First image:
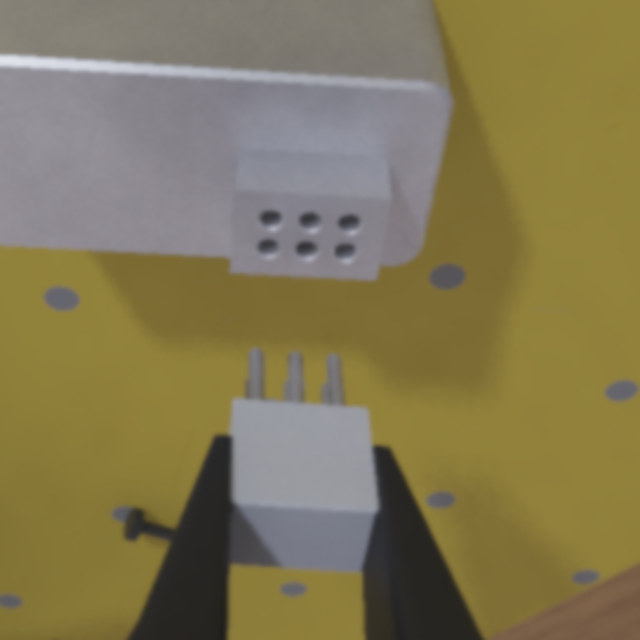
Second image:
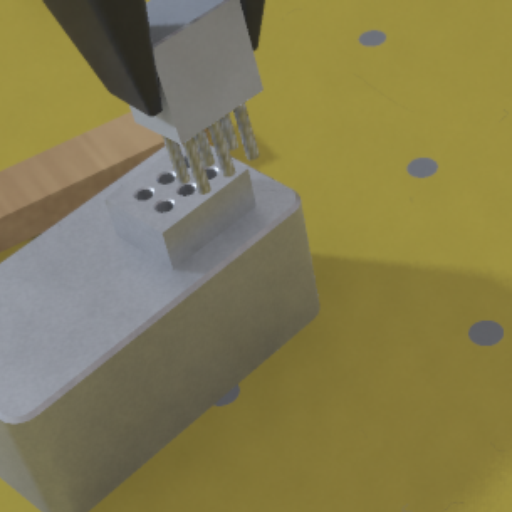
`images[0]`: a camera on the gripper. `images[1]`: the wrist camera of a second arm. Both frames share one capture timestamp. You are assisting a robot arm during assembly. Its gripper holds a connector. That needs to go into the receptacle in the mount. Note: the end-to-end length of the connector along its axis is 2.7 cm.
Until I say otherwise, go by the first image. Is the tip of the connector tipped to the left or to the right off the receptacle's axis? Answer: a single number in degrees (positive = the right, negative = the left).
-1
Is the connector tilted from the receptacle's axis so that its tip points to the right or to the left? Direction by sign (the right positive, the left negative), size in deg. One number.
-1
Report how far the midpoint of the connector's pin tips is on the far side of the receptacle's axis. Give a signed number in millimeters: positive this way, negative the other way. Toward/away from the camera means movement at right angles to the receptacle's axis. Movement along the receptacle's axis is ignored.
14
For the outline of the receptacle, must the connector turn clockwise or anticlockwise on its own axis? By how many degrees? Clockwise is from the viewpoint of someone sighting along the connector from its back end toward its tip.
2° anticlockwise
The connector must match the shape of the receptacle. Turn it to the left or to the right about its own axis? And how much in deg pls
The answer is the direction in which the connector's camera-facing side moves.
2° left
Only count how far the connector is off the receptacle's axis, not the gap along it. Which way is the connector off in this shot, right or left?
It's off to the left.
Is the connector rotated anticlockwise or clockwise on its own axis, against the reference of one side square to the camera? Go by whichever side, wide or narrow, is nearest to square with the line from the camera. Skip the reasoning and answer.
Clockwise
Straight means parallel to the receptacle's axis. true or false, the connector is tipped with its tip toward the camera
false
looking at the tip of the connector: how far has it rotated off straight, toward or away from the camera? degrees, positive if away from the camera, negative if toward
+6°
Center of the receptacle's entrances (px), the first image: (308, 236)
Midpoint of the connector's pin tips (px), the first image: (292, 371)
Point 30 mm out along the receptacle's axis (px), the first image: (314, 423)
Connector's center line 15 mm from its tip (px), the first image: (296, 458)
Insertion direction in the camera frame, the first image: [0.00, -0.67, 0.75]
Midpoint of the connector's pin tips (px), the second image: (218, 168)
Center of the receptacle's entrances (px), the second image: (176, 183)
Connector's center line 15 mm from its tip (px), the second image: (192, 84)
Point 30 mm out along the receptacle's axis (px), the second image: (133, 27)
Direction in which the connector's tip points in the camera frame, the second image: [0.17, 0.69, 0.70]
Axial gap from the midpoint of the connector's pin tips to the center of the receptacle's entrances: 11 mm
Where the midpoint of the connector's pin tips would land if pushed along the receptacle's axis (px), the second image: (231, 219)
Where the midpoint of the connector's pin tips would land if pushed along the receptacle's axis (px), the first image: (291, 311)
